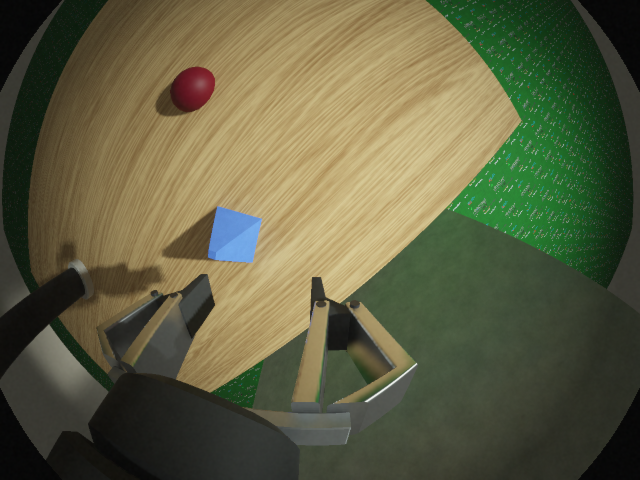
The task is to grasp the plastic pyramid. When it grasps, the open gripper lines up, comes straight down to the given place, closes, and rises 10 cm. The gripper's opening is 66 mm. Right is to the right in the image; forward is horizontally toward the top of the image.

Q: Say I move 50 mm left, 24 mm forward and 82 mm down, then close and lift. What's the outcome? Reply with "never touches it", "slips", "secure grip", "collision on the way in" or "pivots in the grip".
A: slips

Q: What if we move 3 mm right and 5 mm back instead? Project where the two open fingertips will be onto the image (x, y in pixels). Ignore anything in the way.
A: (216, 297) and (316, 301)

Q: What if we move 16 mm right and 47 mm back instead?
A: (246, 344) and (336, 347)
